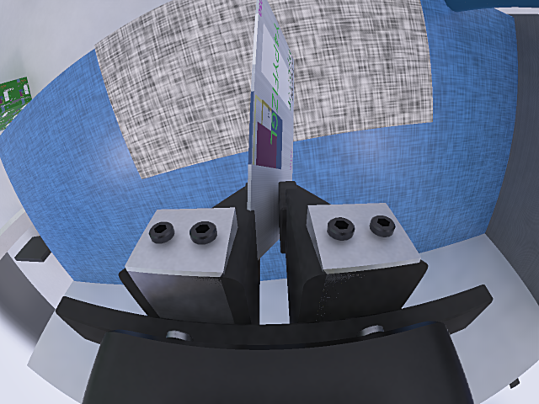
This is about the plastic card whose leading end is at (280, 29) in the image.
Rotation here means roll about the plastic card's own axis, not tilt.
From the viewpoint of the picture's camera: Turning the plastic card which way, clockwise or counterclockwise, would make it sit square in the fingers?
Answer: clockwise

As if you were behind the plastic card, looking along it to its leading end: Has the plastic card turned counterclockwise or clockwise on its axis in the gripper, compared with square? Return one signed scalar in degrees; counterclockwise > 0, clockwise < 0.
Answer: 16

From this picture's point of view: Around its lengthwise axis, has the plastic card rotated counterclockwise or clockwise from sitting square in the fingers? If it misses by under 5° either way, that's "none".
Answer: counterclockwise
